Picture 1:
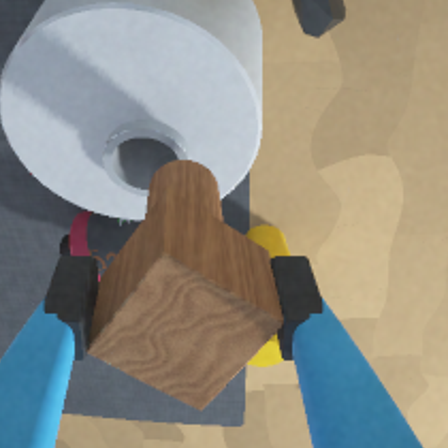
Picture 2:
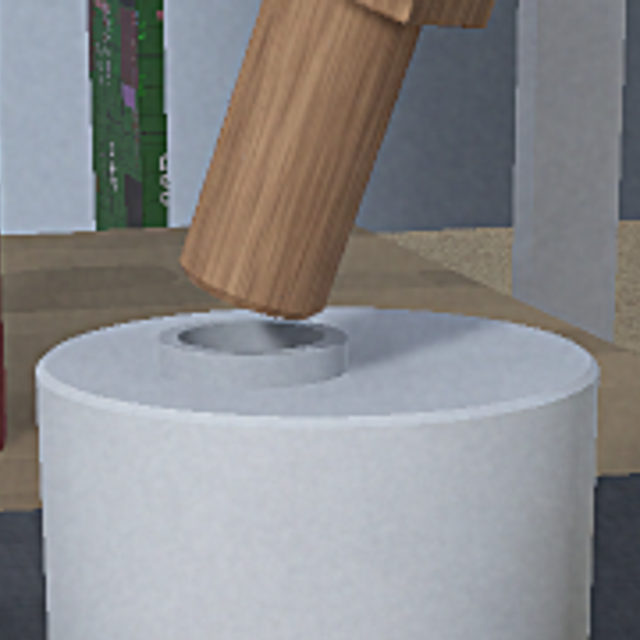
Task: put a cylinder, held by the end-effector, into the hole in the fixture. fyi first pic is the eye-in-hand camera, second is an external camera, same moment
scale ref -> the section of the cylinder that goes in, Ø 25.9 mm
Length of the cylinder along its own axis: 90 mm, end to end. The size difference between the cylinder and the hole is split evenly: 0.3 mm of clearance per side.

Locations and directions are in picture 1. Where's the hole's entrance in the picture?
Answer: [145, 164]
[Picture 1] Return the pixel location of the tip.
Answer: [183, 190]
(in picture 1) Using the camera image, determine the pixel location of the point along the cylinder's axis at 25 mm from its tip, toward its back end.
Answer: [183, 220]
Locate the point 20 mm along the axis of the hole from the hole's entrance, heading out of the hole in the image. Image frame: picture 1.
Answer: [137, 200]
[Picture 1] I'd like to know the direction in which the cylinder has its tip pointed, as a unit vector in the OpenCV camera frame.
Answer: [0.00, -0.39, 0.92]
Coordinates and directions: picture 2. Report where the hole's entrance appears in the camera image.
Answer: [251, 336]
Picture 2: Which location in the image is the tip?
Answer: [248, 294]
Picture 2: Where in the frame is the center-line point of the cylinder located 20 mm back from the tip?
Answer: [286, 182]
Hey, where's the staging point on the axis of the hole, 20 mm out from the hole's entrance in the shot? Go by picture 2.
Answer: [249, 221]
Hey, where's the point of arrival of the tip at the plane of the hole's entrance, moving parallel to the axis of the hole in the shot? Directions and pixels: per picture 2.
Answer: [249, 353]
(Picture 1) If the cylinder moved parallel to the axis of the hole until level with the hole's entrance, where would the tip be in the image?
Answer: [186, 172]
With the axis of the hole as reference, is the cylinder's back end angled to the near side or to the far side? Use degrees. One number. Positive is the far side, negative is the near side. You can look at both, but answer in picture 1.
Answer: -19.3
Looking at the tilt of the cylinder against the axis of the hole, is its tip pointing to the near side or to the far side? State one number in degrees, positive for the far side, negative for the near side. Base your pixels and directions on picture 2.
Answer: 3.4
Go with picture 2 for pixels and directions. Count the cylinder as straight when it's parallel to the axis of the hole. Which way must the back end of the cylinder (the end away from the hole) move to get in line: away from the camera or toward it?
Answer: Away from the camera
